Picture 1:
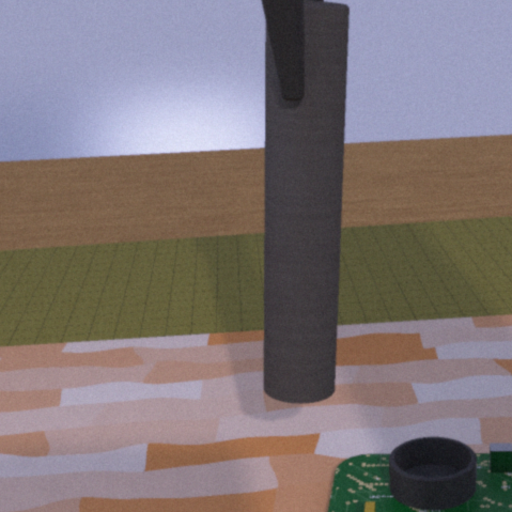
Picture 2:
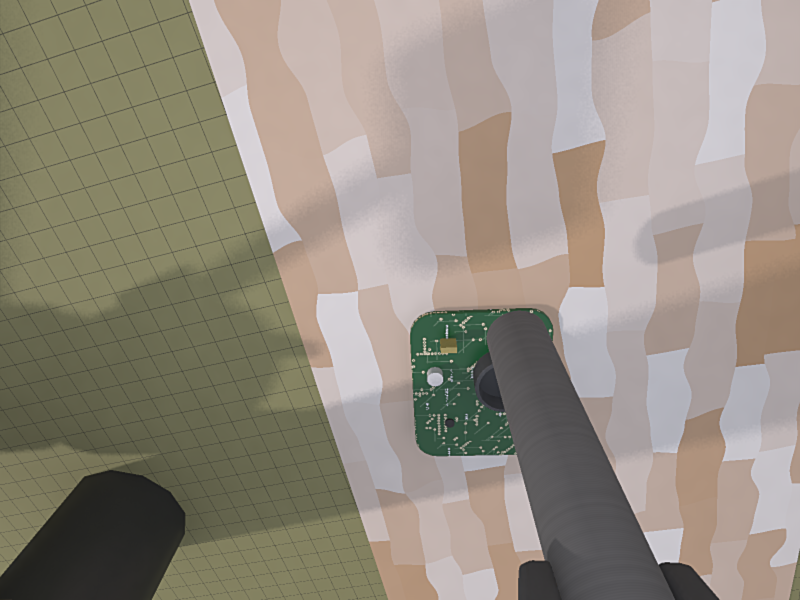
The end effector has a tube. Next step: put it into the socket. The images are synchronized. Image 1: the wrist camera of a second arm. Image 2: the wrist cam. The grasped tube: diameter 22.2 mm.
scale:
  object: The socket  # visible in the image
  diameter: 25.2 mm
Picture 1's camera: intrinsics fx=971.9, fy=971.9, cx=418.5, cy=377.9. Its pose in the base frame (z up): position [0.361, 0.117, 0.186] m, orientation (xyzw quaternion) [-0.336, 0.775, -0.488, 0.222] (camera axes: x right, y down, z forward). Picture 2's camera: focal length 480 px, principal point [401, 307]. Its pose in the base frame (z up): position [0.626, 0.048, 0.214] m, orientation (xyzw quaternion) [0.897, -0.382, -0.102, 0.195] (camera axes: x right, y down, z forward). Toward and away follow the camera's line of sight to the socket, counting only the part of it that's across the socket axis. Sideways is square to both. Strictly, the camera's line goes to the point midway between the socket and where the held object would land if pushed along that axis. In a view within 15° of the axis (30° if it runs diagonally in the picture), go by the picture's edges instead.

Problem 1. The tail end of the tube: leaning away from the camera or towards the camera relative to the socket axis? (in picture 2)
Away
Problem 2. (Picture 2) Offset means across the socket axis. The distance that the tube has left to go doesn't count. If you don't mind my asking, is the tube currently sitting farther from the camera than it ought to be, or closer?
closer
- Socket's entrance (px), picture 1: [432, 457]
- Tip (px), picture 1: [299, 388]
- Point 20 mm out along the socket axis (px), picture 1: [432, 402]
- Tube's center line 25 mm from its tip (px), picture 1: [301, 313]
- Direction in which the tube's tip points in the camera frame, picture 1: [-0.07, 0.91, 0.40]
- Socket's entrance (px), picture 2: [506, 387]
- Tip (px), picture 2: [516, 336]
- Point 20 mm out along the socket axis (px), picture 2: [514, 414]
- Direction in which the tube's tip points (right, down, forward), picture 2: [0.00, -0.50, 0.87]
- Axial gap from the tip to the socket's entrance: 26 mm
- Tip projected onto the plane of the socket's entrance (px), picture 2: [505, 306]
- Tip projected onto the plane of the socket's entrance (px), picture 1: [304, 461]
